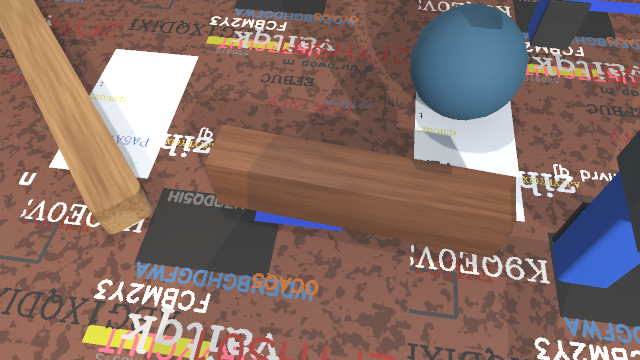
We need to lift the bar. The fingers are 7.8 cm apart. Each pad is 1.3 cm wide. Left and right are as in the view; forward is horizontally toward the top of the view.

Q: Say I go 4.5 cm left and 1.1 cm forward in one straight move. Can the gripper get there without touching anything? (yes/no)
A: yes
